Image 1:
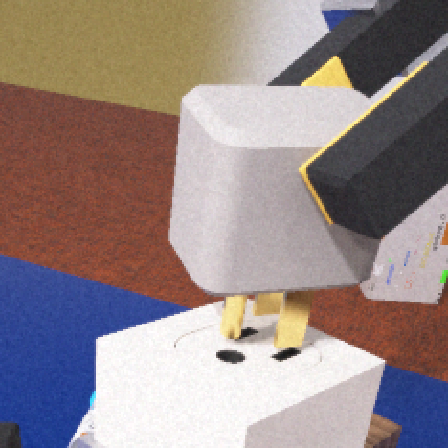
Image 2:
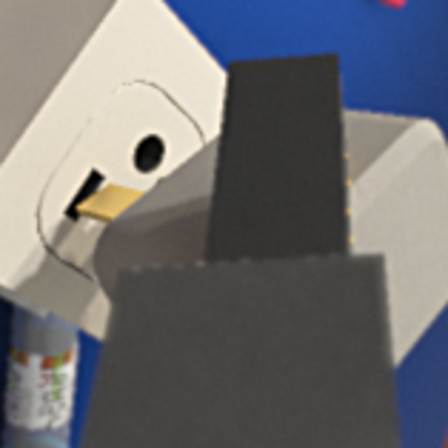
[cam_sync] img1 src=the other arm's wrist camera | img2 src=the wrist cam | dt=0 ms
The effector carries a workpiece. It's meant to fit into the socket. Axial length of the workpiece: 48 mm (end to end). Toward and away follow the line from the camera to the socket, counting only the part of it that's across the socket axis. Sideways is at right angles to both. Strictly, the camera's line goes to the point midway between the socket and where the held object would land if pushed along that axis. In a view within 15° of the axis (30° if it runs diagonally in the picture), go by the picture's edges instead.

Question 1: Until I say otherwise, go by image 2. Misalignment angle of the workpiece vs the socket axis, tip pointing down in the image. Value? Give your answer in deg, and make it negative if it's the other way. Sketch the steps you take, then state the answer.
Tip at (135, 213)
30 mm back along its center line: (278, 251)
If it were straight, that would be at (281, 284)
The difference has a component of 27.8 px up in the image
At about 7.65 px/mm, that's 27.8 / 7.65 = 3.6 mm
Its rear end leans asin(3.6 / 30) = 7° that way, so its tip points down in the image
Answer: +7
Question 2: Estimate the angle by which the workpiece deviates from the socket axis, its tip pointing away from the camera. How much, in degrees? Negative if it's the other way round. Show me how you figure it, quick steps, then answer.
If it were straight, the workpiece would be seen about 45° from end-on
It's seen about 39° from end-on
Its rear end leans 45 - 39 = 6° towards the camera, so its tip points away from the camera
Answer: +6
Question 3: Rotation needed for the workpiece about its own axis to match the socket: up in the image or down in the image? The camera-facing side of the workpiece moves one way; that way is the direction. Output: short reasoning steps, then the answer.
Across its tip, its midline runs from (95, 245) to (172, 182)
Matched to the socket, that would run from (108, 260) to (160, 167)
So it's rolled about 26° up in the image
Answer: down
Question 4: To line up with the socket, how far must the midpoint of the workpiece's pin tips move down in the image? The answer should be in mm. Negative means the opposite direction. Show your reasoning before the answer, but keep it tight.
Tip at (135, 213), socket at (128, 185)
Gap along the axis ≈ 2.8 mm
Pushed straight in, it lands at (123, 207)
Its miss has a component of 21.8 px down in the image
Scale that way ≈ 6.55 px/mm
Offset = 21.8 / 6.55 = 3.3 mm
Answer: -3.3
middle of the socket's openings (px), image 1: (249, 349)
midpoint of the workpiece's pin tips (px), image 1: (254, 331)
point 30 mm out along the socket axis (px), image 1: (269, 212)
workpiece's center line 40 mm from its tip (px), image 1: (289, 151)
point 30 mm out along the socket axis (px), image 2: (272, 252)
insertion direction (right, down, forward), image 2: [-0.76, -0.28, 0.59]
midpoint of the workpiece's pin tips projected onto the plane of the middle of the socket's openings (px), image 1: (252, 343)
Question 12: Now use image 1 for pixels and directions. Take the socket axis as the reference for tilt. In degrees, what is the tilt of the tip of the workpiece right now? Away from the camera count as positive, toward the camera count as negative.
+9°
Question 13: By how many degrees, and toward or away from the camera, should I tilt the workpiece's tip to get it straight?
9 degrees, toward the camera.
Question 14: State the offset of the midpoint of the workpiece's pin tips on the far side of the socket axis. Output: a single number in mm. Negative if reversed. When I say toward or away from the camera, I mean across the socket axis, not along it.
+3.5
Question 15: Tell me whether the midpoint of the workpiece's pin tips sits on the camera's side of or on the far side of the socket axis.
far side
